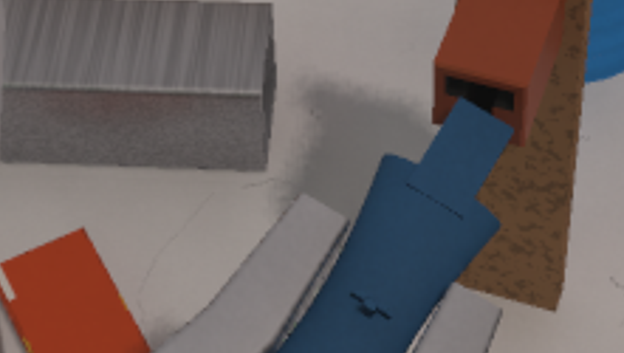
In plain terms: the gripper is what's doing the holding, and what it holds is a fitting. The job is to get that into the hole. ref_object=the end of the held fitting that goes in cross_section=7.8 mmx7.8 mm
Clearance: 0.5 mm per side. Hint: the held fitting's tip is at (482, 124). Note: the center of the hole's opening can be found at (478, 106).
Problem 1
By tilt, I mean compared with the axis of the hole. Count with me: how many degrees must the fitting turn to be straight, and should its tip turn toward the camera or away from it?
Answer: 13 degrees, away from the camera.

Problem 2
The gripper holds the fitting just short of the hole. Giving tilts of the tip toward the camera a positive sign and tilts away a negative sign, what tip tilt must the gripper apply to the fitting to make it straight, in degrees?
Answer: -13°

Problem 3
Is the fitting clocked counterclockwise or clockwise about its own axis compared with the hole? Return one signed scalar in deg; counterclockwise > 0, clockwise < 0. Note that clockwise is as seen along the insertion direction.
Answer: -15

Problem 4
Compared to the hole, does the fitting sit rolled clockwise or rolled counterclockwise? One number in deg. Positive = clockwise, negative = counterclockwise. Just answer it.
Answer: 15

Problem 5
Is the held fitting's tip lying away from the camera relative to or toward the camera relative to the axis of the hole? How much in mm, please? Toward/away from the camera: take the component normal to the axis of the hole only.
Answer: 1 mm away

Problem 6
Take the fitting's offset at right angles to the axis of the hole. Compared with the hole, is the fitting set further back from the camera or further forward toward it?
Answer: Further back

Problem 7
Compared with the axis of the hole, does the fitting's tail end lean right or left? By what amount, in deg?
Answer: 9 degrees left

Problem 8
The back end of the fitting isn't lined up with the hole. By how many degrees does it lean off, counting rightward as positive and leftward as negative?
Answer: -9°
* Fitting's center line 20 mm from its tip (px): (402, 256)
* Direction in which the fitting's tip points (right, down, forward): [0.50, -0.72, 0.49]
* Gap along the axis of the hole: 1 mm
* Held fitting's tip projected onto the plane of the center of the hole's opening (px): (484, 117)
